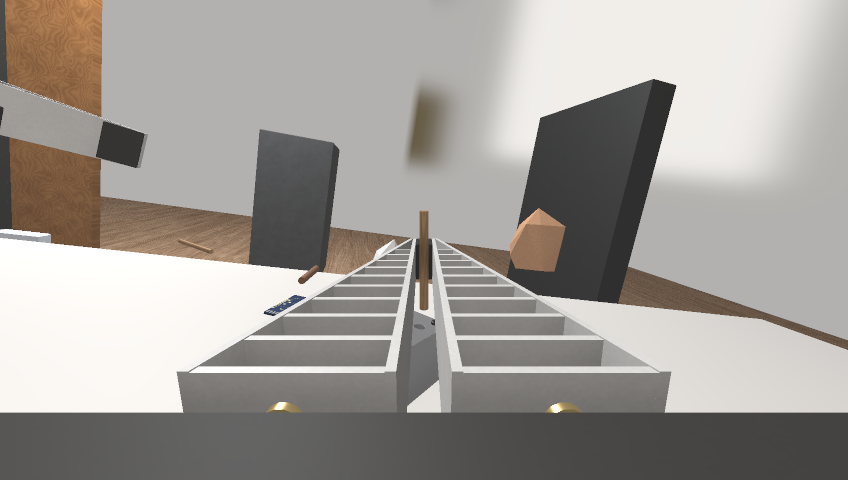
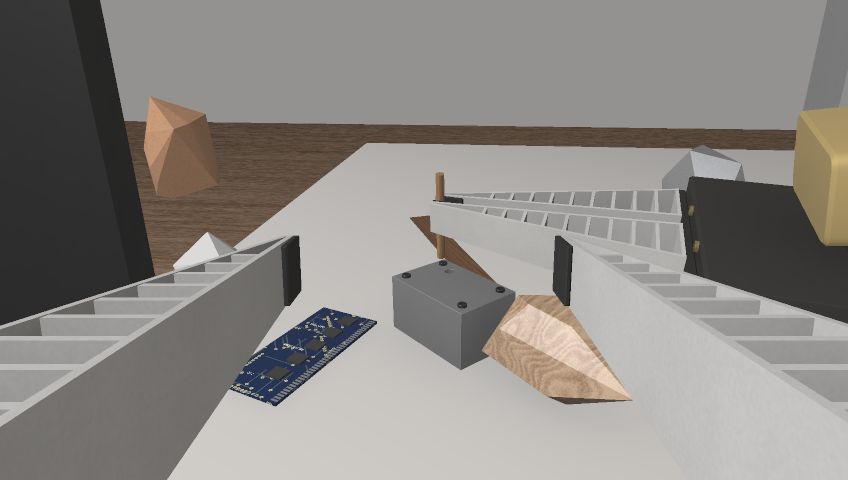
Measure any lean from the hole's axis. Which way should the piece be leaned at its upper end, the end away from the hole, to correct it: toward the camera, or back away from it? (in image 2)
Back away from it
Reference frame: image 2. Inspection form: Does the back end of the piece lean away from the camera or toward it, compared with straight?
The back end leans 10° toward the camera.
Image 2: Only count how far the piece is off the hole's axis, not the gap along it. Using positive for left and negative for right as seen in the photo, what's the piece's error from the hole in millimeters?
+5 mm
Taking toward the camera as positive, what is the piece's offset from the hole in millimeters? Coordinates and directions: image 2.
-2 mm
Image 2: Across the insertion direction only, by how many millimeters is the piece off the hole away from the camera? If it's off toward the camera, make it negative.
+2 mm
